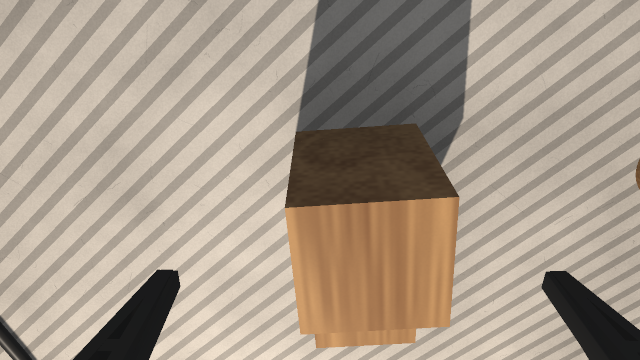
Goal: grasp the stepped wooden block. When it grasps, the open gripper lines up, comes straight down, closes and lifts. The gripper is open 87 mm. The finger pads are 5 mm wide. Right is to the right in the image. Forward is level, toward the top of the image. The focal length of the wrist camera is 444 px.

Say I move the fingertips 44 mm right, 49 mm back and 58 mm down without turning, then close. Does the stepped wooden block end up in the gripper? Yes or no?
No

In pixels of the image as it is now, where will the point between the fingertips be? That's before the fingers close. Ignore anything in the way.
(453, 281)

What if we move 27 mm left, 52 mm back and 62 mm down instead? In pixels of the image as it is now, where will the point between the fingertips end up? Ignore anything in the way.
(279, 283)

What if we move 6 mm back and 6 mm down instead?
(358, 281)

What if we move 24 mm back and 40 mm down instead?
(348, 258)

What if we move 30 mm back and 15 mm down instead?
(353, 325)

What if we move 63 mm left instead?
(97, 276)

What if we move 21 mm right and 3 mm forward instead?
(450, 269)
